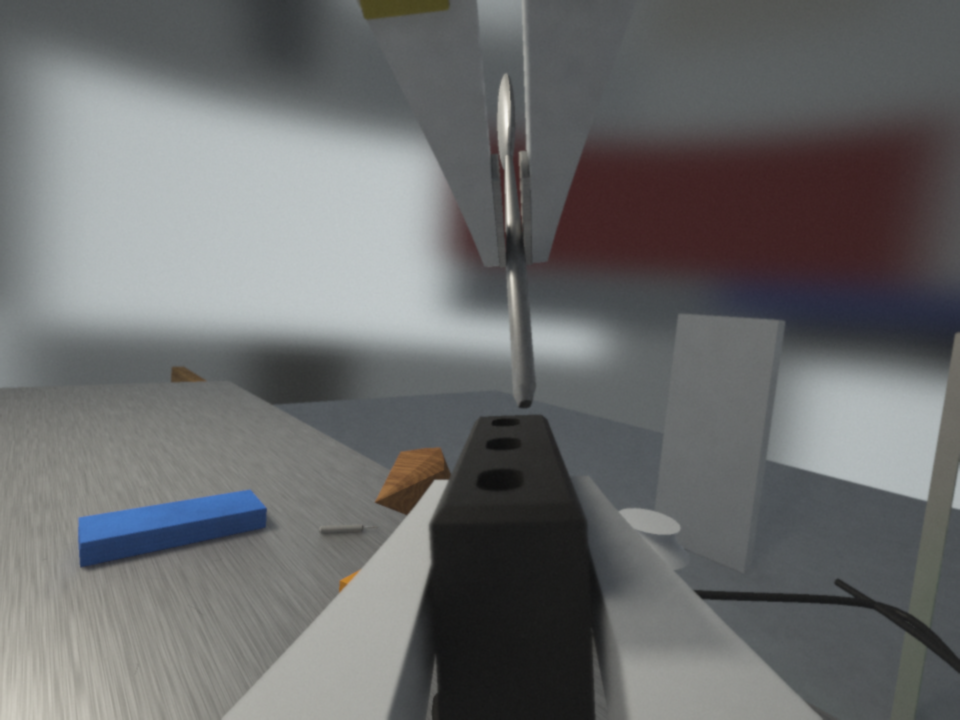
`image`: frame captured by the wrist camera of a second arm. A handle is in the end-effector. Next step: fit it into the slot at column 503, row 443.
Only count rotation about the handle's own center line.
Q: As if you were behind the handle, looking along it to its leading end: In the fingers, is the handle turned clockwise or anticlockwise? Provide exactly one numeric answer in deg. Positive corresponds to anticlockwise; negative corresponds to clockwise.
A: +8

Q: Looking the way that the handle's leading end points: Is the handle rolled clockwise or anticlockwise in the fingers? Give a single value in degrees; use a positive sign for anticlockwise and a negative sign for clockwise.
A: +8

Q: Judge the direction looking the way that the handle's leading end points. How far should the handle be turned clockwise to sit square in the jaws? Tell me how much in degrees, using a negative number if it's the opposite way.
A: +8
